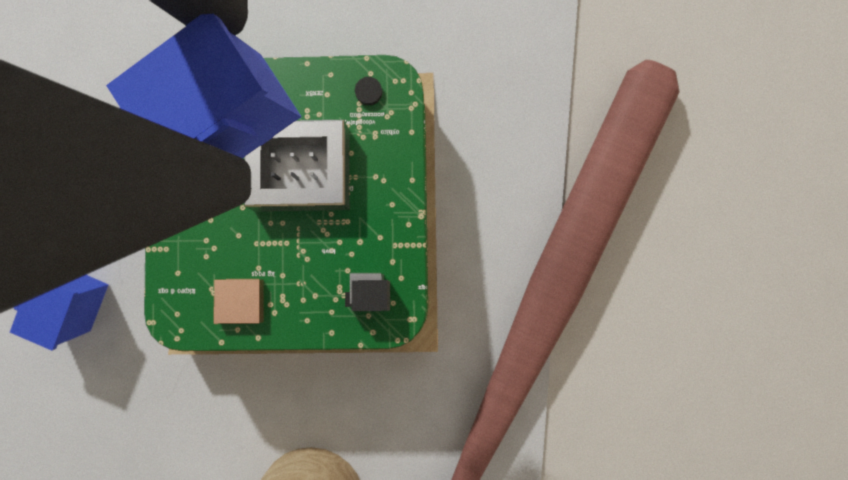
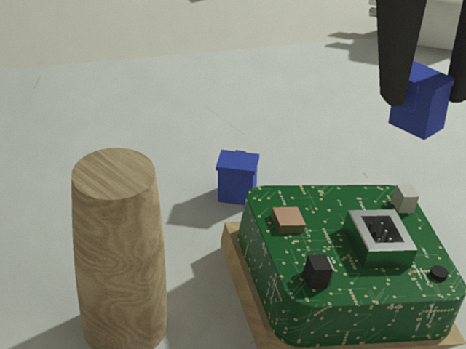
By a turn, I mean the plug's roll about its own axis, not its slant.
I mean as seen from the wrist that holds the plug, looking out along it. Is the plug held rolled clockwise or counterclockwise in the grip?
Counterclockwise

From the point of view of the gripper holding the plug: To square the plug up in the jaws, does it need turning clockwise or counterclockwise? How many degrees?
32° clockwise

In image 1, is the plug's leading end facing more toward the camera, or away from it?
Away
